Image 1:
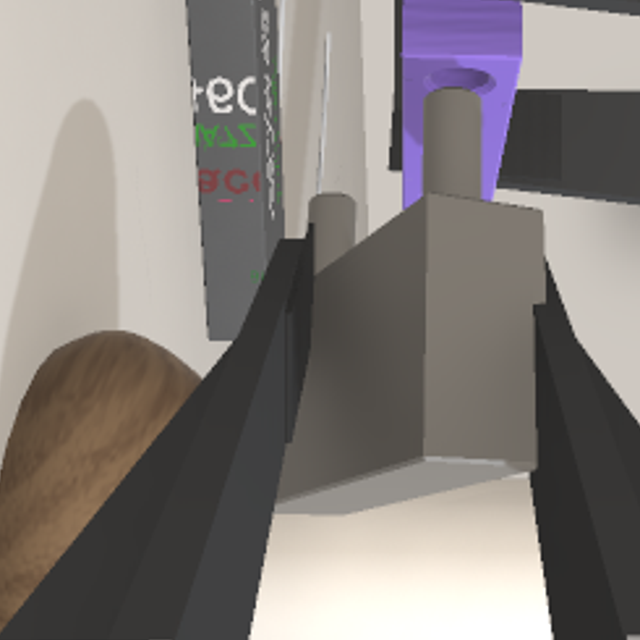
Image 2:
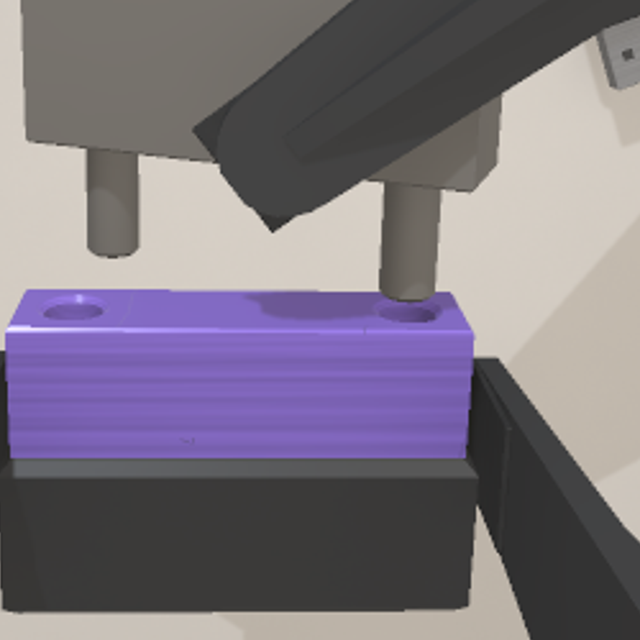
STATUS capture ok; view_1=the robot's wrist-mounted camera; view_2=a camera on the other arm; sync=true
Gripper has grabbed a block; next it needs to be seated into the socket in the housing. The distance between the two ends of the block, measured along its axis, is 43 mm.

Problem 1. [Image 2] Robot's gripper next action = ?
Twist the block 23 deg counterclockwise, as seen from its tail end. Move the block 0.001 m left and 0.009 m toward the camera. Then guide it straight in.

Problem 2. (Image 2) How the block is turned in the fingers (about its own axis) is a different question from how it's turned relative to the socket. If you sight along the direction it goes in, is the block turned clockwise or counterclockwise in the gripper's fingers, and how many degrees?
Clockwise, 23 degrees

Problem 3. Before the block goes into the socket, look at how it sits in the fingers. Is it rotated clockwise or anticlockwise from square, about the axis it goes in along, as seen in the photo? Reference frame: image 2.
It's rotated clockwise from square.

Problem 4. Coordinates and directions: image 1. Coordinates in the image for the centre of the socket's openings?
[453, 146]

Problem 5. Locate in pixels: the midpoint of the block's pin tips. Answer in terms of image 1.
[386, 153]

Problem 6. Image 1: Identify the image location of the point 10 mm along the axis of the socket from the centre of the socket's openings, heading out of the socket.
[452, 217]

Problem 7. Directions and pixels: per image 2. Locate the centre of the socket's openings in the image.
[241, 308]

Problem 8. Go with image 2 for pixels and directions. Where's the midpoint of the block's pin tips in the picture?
[253, 272]

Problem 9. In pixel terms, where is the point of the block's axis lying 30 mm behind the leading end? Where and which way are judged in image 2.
[258, 41]

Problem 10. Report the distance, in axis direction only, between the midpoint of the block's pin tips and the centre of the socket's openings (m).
0.002 m

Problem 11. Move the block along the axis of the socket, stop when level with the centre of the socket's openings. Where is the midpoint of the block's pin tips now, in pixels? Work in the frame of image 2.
[253, 284]

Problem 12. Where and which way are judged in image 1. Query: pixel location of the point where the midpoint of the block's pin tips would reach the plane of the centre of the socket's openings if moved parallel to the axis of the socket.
[387, 141]
